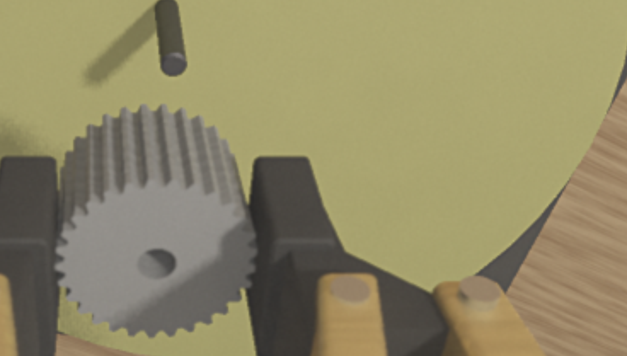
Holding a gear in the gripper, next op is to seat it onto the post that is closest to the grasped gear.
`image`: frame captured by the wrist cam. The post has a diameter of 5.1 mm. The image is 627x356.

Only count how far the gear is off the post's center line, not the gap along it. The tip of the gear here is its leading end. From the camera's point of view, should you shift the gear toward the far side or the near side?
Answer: The near side
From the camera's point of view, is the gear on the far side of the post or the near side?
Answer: The far side
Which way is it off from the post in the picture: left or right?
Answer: Left
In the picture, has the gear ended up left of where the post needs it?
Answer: Yes
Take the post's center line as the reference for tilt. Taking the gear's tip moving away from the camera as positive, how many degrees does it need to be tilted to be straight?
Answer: -2.2°
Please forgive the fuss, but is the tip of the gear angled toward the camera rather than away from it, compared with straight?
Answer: No
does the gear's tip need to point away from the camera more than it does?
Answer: no
